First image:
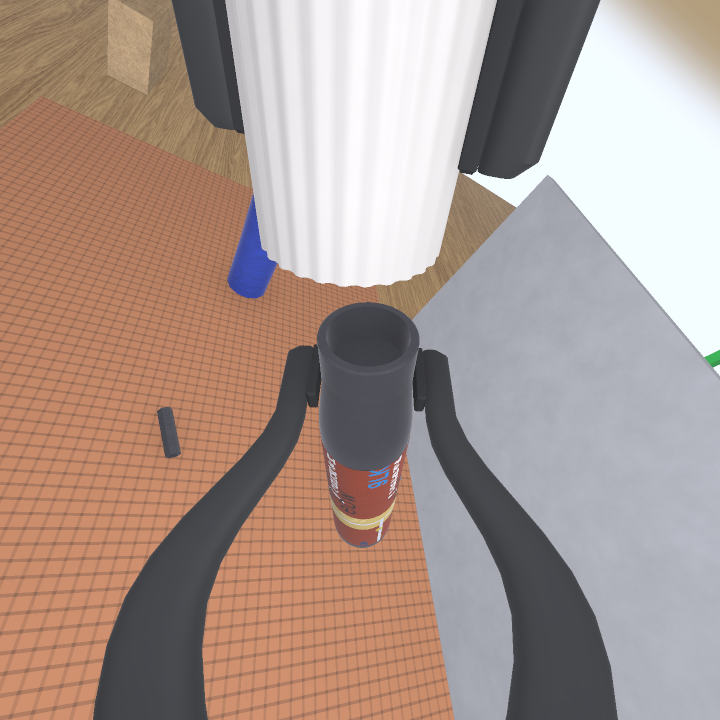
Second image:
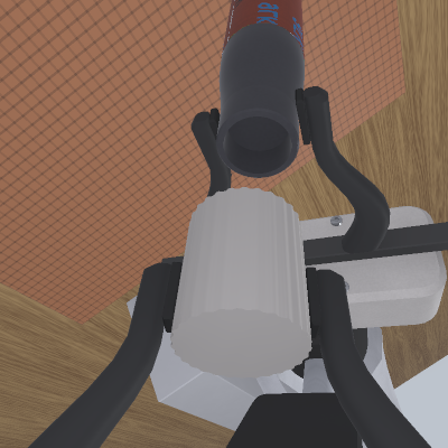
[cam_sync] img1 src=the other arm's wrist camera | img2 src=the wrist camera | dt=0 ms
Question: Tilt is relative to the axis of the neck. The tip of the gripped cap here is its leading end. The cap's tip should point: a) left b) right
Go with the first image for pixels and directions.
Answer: b
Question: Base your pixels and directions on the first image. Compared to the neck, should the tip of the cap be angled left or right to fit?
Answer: Right.
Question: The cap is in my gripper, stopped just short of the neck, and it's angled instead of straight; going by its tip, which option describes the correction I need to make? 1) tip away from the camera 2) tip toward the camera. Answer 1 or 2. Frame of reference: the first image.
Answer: 1
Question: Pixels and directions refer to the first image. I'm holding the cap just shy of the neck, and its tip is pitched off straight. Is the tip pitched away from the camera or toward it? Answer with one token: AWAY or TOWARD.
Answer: TOWARD
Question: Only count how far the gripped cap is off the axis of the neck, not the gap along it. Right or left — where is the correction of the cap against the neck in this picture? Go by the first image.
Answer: Right
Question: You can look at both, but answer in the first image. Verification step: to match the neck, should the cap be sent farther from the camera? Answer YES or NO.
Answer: YES
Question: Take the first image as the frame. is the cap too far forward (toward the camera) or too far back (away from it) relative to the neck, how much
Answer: too far forward, 4 mm
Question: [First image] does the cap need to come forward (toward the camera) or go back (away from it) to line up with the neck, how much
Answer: back, 4 mm
